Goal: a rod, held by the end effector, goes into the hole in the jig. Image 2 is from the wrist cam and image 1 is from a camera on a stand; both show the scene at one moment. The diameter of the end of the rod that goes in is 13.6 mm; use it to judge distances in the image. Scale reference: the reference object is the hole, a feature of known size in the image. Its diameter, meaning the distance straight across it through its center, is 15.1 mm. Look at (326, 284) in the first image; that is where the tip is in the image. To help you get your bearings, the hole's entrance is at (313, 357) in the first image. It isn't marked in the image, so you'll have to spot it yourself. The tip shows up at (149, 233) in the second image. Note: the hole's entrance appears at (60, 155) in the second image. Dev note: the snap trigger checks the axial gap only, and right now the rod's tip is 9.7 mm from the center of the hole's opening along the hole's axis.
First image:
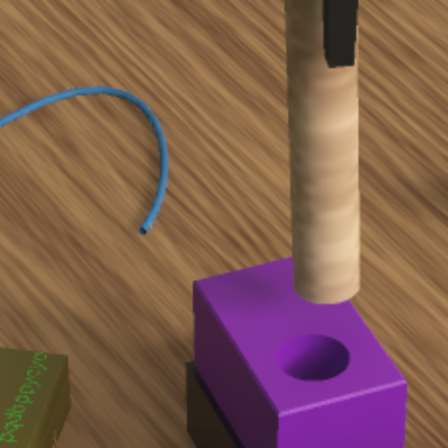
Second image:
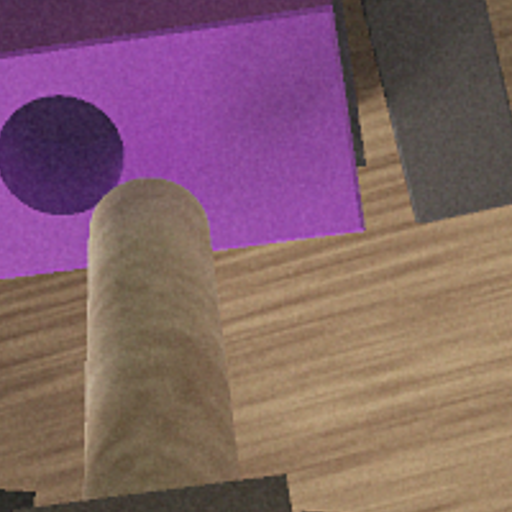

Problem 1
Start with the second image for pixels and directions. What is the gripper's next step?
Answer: Swing the rod's rear end 3 deg to the left, pivoting on its tip. Shift the rod 11 mm to the left and 4 mm toward the viewer. Then slide it straight in.
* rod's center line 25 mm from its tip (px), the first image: (324, 181)
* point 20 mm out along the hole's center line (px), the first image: (314, 279)
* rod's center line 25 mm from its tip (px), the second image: (154, 332)
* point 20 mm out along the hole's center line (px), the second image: (46, 226)
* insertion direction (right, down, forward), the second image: [0.07, -0.27, 0.96]
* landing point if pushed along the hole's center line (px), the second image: (151, 199)
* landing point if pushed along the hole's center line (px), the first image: (325, 322)
